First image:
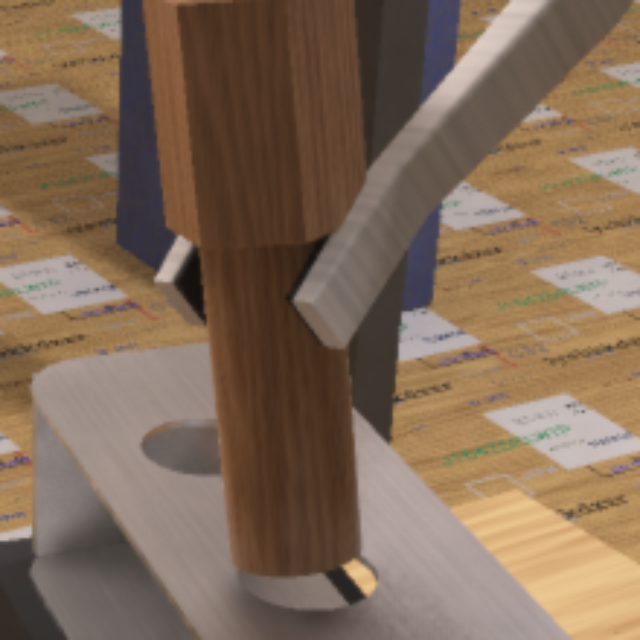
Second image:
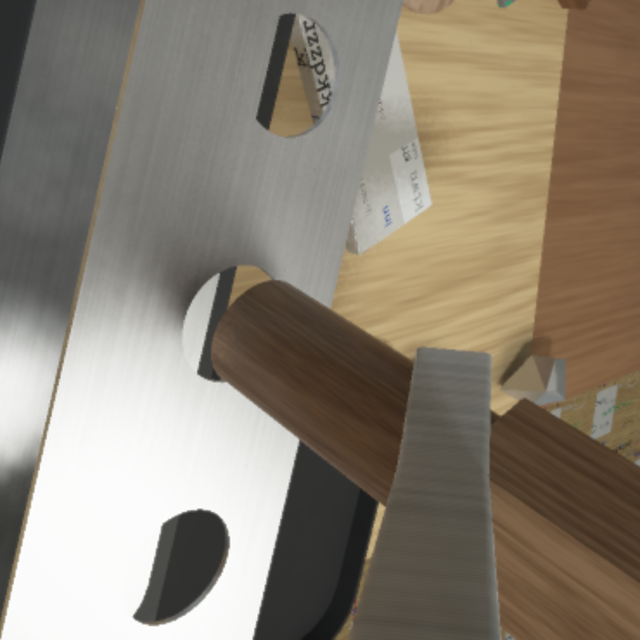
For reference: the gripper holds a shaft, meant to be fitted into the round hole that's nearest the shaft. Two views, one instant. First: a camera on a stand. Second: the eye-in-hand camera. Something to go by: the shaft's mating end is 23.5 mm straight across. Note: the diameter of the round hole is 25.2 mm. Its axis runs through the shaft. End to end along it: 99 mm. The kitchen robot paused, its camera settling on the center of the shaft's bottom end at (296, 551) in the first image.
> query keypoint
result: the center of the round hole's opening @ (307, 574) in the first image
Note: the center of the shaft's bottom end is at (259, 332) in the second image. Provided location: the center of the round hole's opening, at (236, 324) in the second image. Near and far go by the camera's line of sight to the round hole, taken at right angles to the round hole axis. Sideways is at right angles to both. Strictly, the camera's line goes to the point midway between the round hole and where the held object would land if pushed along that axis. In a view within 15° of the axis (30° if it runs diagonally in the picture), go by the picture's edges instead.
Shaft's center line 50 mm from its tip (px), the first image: (272, 277)
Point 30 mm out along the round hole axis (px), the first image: (317, 422)
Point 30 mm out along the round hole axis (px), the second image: (331, 369)
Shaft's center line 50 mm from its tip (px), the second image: (441, 460)
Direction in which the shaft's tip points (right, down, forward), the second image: [-0.73, -0.36, 0.57]
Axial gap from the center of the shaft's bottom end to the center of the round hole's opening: 5.0 mm
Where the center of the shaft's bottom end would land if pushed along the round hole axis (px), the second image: (244, 325)
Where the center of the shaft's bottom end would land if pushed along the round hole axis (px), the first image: (294, 575)
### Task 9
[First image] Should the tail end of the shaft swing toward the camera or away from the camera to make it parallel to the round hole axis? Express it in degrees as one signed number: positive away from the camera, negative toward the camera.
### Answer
-7
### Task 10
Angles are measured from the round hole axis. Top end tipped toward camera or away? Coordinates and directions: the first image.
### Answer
away
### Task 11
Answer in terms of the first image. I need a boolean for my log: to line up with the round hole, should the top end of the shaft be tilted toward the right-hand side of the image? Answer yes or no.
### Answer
yes
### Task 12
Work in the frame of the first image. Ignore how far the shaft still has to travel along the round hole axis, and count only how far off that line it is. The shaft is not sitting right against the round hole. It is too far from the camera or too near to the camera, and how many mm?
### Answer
Too near to the camera, by 0.8 mm.
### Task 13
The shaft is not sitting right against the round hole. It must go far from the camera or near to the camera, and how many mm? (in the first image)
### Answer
Far from the camera, by 0.8 mm.
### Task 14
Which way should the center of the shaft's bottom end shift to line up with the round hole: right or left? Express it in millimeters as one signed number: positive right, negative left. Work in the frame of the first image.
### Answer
+2.2
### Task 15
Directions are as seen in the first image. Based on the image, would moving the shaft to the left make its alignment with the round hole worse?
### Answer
Yes
